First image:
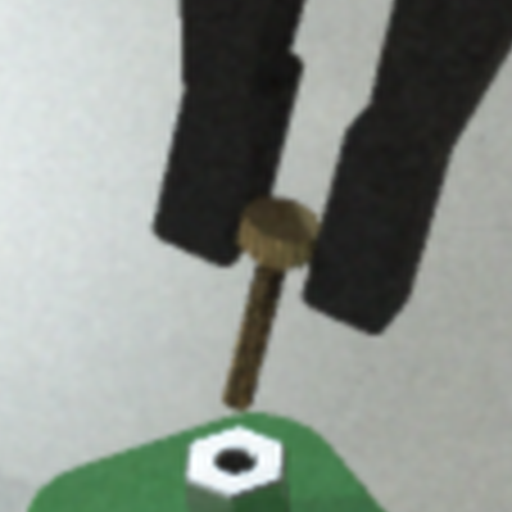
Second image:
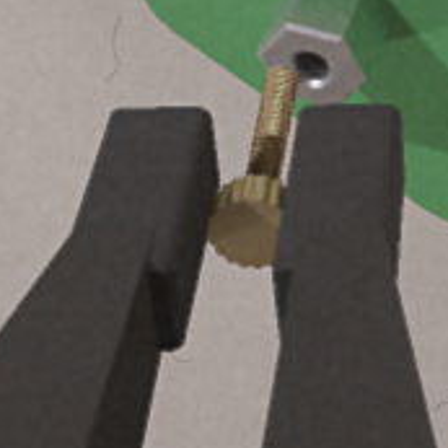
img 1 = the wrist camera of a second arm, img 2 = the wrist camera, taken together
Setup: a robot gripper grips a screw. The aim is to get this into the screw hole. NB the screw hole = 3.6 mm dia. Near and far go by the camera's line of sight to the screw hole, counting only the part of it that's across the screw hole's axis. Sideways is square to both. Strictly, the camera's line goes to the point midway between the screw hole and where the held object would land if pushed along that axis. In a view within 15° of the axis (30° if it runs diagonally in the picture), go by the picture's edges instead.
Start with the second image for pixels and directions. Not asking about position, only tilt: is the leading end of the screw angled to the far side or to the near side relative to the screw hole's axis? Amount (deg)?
11.9° to the far side
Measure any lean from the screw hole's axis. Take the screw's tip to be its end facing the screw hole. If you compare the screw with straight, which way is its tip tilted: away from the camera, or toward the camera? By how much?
Away from the camera, 11.9 degrees
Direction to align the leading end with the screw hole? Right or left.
Right
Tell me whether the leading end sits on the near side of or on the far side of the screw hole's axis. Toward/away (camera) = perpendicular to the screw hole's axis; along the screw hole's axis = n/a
Near side
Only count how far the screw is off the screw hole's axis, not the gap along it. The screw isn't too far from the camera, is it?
No, it isn't.
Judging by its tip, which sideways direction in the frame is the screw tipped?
Left
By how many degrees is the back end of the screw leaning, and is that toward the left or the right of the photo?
8.9°, toward the right.
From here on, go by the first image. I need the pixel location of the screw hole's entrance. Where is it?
(235, 460)
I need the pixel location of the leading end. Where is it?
(236, 402)
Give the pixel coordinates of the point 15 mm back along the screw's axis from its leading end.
(269, 274)
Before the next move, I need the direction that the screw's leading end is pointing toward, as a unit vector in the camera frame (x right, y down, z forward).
[-0.29, 0.70, 0.65]
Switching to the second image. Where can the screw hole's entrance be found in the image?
(310, 69)
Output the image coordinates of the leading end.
(281, 78)
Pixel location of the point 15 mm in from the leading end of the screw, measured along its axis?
(261, 184)
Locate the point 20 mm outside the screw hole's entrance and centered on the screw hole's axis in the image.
(236, 227)
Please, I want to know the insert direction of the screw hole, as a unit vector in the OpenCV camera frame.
[0.23, -0.59, 0.77]
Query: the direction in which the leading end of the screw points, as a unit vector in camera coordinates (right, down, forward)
[0.01, -0.50, 0.86]
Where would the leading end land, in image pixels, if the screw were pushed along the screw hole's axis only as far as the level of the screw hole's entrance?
(298, 45)
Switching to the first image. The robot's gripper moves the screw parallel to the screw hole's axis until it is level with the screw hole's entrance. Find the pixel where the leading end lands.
(239, 440)
